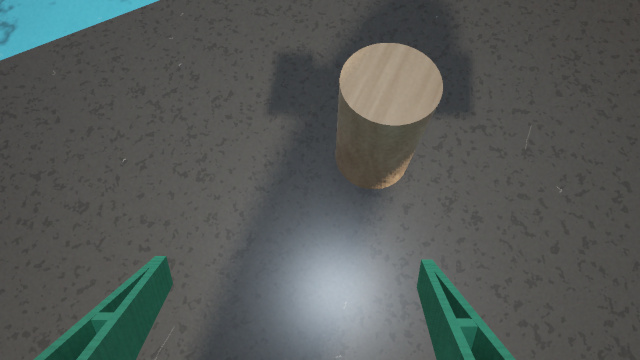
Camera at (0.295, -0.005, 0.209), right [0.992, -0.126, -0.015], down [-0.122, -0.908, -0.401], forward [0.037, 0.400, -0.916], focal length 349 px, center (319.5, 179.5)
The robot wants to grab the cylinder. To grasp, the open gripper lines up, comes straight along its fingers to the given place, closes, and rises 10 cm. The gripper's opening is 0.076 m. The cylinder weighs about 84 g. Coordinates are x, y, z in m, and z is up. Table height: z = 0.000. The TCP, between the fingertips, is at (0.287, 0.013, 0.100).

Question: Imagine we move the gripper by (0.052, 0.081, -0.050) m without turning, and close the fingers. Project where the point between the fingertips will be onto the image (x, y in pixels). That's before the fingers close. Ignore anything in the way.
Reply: (382, 121)

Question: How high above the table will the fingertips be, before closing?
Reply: 0.050 m

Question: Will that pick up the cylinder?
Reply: Yes.
